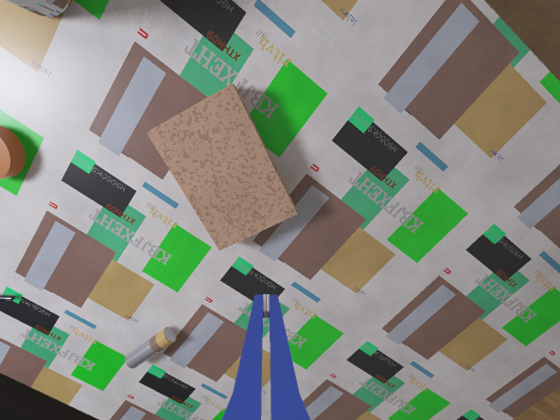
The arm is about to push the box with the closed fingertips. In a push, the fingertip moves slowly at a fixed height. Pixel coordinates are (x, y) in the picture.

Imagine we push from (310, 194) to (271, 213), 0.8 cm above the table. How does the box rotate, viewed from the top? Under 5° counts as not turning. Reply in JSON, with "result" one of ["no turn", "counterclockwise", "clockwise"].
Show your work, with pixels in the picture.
In the picture, it goes mostly left.
The center of mass is at (227, 172).
The push's line passes below the center of mass.
Pushing left, below the center of mass, turns it clockwise.
Answer: {"result": "clockwise"}
